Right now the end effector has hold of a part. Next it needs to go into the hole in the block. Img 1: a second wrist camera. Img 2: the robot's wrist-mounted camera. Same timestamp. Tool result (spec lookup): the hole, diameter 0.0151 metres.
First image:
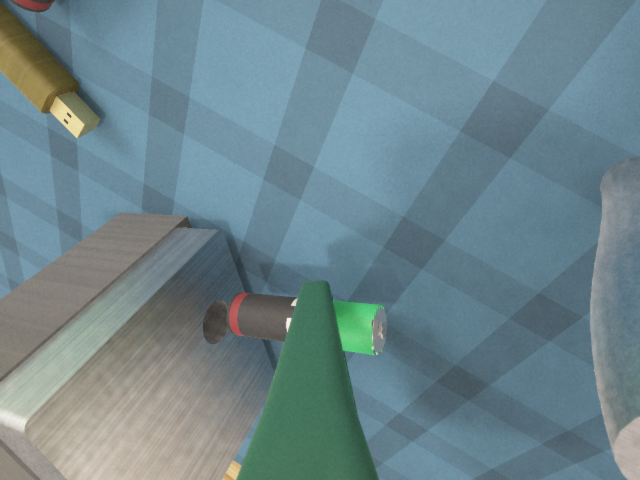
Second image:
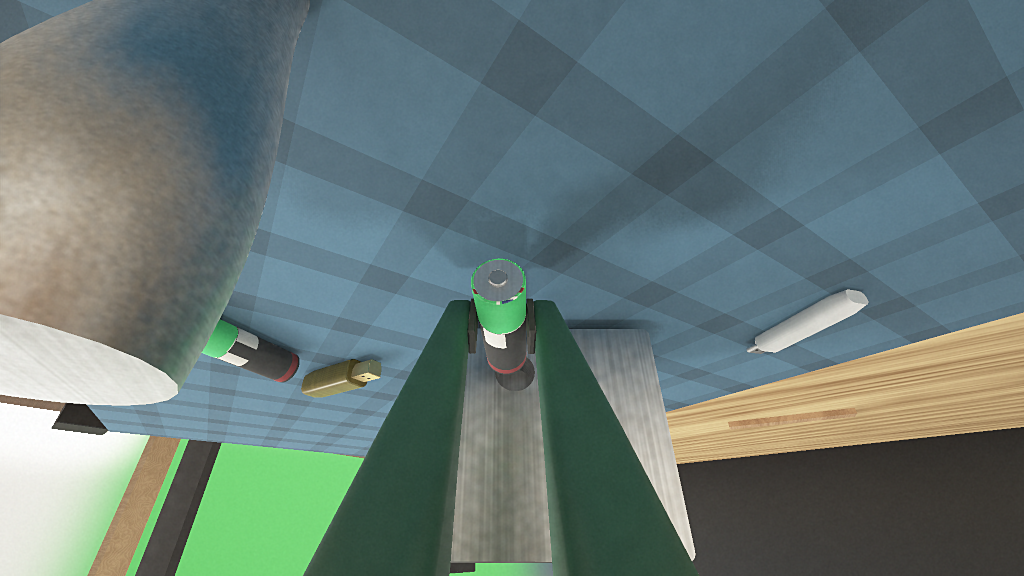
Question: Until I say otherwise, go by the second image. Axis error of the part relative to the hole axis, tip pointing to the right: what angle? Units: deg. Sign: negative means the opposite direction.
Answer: 3
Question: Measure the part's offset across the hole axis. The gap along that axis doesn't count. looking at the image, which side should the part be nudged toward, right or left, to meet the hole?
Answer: right
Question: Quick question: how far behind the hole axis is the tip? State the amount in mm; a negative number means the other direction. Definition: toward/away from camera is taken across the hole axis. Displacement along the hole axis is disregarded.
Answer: 2
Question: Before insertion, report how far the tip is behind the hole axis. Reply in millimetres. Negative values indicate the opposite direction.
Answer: 2
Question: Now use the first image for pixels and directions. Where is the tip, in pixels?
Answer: [238, 313]
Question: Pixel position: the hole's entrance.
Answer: [217, 322]
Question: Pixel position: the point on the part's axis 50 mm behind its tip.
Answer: [380, 329]
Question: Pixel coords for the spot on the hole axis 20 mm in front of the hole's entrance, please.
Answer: [266, 330]
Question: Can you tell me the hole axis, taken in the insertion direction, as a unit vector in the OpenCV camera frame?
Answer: [-0.91, -0.06, 0.42]
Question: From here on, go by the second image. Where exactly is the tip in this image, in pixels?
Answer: [506, 356]
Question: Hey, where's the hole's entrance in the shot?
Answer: [514, 371]
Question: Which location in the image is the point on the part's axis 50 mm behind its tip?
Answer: [498, 279]
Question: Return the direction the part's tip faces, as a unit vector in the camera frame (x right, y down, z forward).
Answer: [0.05, 0.53, 0.85]
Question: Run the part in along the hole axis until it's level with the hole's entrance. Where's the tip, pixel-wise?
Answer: [506, 365]
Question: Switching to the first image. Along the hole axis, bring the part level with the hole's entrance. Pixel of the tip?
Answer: [218, 310]
